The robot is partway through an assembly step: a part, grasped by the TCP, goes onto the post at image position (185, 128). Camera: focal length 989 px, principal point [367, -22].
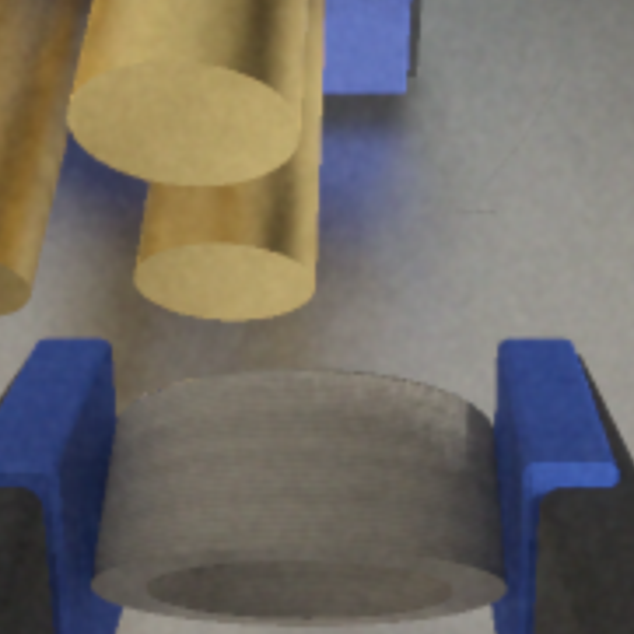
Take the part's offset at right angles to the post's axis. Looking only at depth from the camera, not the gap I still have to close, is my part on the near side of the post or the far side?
It's on the far side.

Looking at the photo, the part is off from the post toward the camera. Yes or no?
No

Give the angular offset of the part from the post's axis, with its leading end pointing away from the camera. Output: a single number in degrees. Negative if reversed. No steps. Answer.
0

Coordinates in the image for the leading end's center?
[306, 434]

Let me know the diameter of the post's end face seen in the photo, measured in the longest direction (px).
233 px

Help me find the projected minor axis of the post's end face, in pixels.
123 px

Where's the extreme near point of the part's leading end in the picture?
[325, 367]

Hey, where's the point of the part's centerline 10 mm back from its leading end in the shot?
[301, 567]

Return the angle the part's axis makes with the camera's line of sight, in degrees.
74 degrees

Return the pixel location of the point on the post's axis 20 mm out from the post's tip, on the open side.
[158, 319]

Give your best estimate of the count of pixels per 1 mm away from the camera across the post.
5.2

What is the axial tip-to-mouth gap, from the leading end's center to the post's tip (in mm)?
28.8 mm

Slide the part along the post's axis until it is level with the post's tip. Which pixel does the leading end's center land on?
[317, 144]
